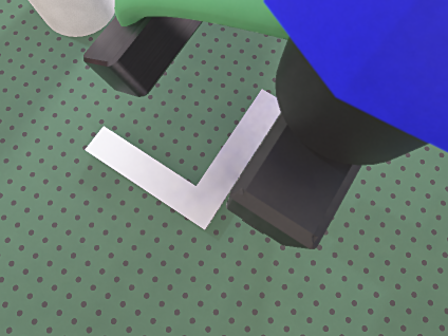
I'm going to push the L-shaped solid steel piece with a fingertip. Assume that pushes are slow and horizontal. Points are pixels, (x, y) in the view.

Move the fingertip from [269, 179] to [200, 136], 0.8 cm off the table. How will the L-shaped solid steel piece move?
It slides, and turns counterclockwise by about 15° (seen from above).
